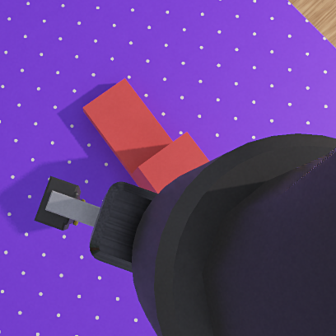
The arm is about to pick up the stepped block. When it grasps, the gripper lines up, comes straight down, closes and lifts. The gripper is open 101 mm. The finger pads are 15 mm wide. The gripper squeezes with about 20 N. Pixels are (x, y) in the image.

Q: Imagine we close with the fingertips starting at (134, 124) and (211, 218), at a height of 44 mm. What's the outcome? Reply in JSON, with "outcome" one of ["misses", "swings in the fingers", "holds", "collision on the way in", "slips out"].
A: {"outcome": "holds"}
